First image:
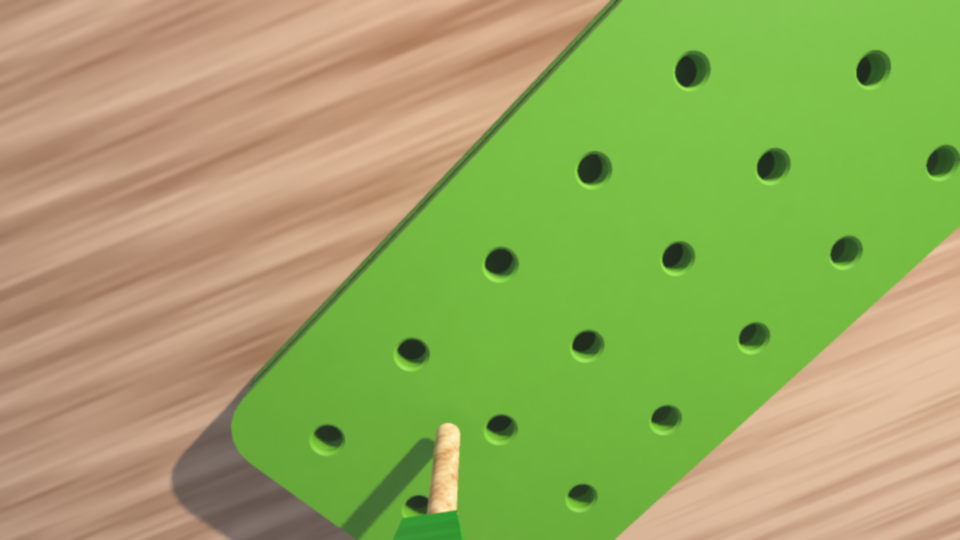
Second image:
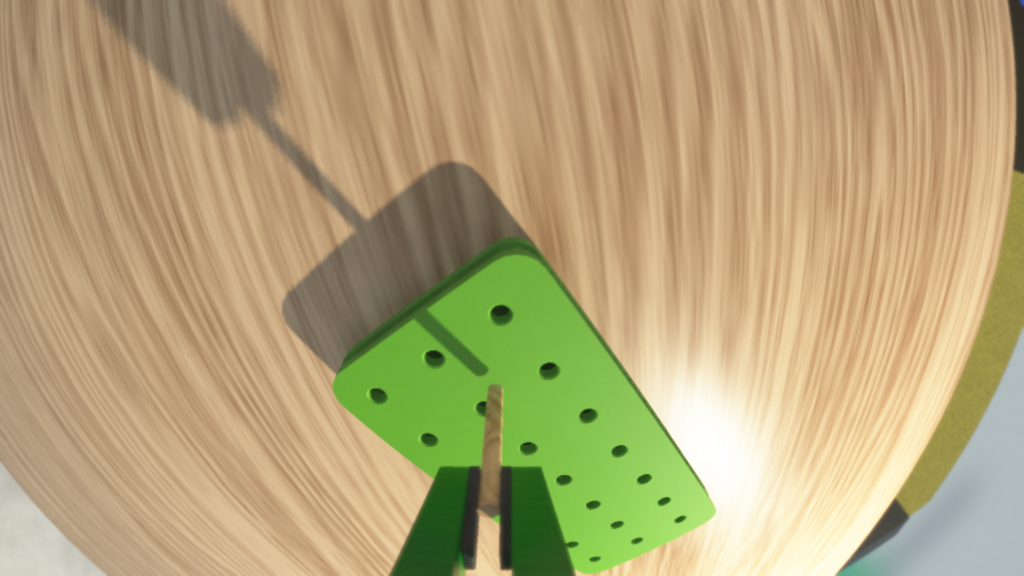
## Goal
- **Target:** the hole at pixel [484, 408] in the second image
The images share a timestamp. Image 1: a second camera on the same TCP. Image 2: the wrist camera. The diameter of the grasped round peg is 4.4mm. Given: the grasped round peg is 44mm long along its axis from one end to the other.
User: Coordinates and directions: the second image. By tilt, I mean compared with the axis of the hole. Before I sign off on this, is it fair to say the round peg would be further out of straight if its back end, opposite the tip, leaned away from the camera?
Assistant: No

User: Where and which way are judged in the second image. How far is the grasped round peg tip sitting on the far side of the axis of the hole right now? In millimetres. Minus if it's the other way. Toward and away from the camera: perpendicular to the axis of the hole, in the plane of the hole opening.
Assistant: -9.8

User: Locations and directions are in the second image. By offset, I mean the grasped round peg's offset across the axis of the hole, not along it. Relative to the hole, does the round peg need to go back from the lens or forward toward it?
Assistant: Back from the lens, 9.8 mm.

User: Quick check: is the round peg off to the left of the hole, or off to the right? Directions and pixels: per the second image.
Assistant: It's off to the right.

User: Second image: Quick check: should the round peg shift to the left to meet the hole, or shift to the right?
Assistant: It should shift to the left.

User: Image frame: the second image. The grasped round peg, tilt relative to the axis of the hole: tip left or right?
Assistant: Right

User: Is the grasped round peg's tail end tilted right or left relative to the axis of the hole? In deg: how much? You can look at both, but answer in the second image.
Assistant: 3° left

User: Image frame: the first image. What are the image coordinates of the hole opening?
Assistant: [500, 429]

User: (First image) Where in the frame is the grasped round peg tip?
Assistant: [447, 433]

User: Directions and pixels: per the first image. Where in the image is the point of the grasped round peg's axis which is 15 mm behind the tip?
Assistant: [443, 487]

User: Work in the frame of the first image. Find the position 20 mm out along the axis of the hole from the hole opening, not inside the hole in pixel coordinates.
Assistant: [517, 493]

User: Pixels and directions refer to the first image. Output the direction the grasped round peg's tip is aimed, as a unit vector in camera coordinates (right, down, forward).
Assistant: [0.00, -0.33, 0.95]

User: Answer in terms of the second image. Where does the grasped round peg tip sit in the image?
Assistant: [495, 390]

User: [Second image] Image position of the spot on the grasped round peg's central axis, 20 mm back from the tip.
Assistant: [492, 435]

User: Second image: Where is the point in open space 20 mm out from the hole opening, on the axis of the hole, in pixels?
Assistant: [485, 458]

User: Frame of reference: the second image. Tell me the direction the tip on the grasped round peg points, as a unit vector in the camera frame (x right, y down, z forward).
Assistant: [0.00, -0.33, 0.95]

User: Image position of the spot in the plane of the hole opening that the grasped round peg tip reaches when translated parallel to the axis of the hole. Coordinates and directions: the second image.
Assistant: [495, 383]

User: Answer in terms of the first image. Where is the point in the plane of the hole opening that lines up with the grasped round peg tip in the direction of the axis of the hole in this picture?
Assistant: [447, 424]

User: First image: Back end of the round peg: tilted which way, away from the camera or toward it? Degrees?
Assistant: Away from the camera, 3°

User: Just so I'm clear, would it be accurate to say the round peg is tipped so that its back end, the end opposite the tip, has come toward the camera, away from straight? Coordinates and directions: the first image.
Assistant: No
